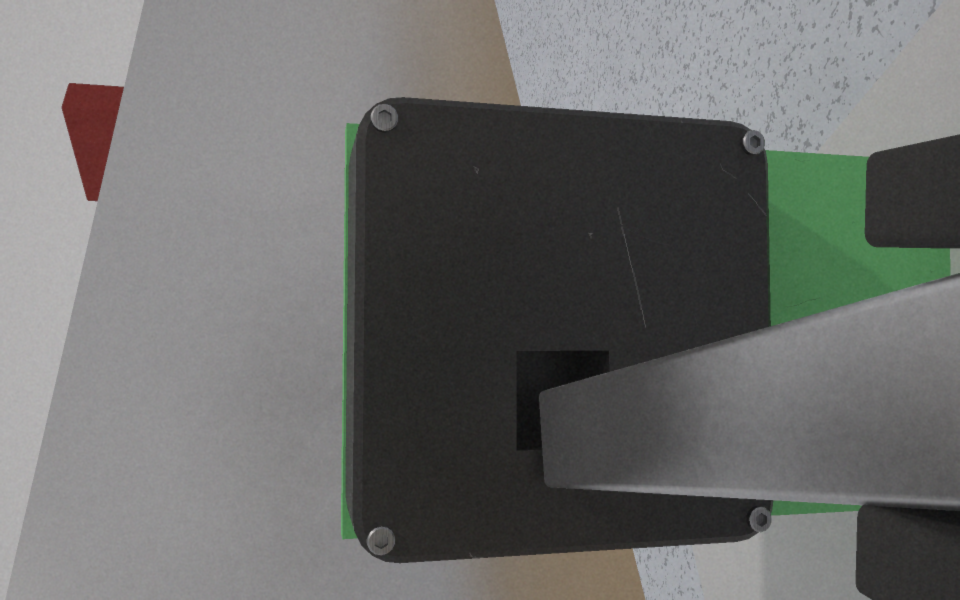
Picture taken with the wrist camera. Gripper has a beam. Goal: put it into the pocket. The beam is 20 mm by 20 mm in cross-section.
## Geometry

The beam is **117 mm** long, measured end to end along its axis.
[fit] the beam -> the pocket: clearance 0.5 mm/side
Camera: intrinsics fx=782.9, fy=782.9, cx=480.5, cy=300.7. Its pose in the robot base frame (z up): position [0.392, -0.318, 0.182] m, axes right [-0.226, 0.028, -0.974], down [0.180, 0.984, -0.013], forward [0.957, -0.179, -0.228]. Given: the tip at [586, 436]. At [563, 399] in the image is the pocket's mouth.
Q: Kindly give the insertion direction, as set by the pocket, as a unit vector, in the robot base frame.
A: [0.99, -0.13, 0.00]
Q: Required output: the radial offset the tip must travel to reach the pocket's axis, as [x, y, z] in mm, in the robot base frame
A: [-1.0, -7.6, 4.1]
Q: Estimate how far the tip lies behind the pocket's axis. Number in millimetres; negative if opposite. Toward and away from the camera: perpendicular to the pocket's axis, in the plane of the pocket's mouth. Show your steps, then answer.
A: Tip at [586, 436], pocket at [563, 399]
Gap along the axis ≈ 2.5 mm
Pushed straight in, it lands at [581, 435]
Its miss has a component of 26.5 px away from the viewer
Scale that way ≈ 4.41 px/mm
Offset = 26.5 / 4.41 = 6.0 mm
Answer: 6.0
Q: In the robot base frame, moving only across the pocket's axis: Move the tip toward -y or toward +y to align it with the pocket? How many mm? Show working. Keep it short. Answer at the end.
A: Move toward the bottom of the picture ≈ -6.3 mm, along [0.13, 0.95, 0.27]
Move away from the viewer ≈ -6.0 mm, along [0.04, 0.27, -0.96]
y: -6.3 × 0.95 + -6.0 × 0.27 = -7.6 mm
Answer: -y, 7.6 mm
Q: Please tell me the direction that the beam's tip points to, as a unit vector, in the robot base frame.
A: [1.00, 0.02, 0.04]
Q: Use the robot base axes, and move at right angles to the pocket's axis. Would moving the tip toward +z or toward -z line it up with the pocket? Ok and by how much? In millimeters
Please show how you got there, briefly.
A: Move toward the bottom of the picture ≈ -6.3 mm, along [0.13, 0.95, 0.27]
Move away from the viewer ≈ -6.0 mm, along [0.04, 0.27, -0.96]
z: -6.3 × 0.27 + -6.0 × -0.96 = 4.1 mm
Answer: +z, 4.1 mm
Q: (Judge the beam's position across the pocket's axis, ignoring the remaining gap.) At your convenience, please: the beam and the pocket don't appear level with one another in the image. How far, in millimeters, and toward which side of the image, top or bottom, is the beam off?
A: Toward the bottom, 6.3 mm
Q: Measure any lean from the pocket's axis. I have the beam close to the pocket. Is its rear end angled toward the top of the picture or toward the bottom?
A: Top
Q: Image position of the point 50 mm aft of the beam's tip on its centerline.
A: [714, 423]
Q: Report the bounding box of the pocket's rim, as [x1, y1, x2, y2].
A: [516, 350, 609, 450]
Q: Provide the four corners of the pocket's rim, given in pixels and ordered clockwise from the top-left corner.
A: [516, 350], [609, 350], [609, 447], [516, 450]
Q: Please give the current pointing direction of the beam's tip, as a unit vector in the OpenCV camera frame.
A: [-0.26, 0.20, 0.94]
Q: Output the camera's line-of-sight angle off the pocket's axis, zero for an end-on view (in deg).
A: 20°
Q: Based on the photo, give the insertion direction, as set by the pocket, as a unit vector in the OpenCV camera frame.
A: [-0.23, 0.05, 0.97]
